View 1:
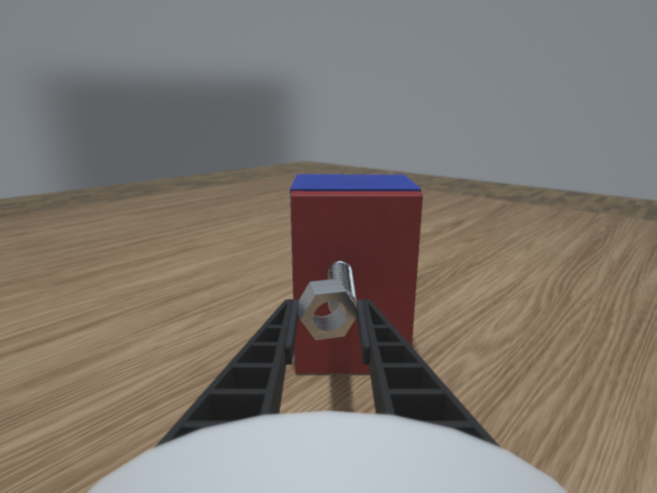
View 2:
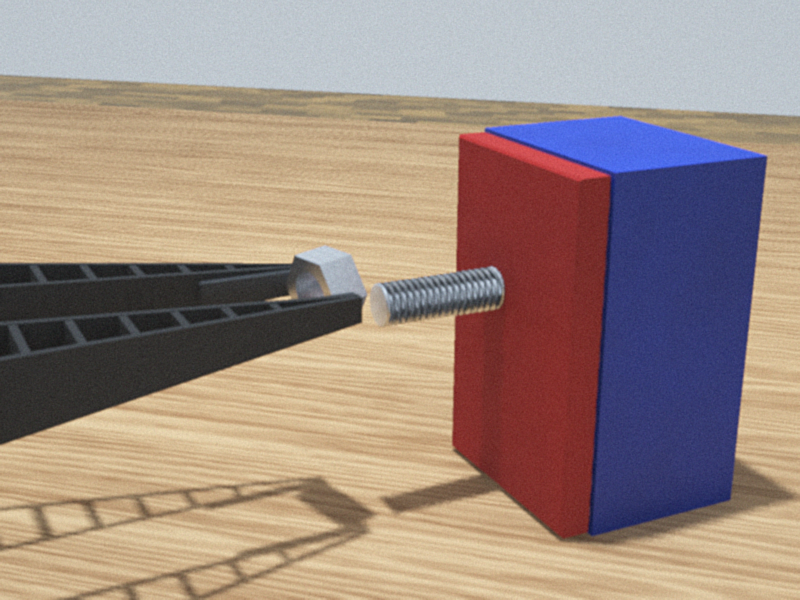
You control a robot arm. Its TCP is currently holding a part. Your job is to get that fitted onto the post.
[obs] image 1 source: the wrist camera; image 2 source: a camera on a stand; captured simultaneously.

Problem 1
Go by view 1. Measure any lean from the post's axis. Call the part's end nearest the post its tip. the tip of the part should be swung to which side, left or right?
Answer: right
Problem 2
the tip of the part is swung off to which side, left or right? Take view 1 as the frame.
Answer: left
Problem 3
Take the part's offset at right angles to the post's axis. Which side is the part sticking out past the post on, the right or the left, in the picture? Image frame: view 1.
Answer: left
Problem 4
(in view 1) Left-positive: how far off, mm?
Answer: 7.3 mm
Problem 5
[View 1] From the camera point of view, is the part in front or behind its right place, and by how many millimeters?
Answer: In front, 4.7 mm
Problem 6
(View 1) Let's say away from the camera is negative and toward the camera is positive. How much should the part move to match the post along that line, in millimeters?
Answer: -4.7 mm
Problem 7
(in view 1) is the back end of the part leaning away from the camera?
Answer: yes
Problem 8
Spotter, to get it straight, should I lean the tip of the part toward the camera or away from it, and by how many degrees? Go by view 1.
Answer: Away from the camera, 6°
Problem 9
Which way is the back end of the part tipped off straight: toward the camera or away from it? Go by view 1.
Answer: The back end is tipped away from the camera.
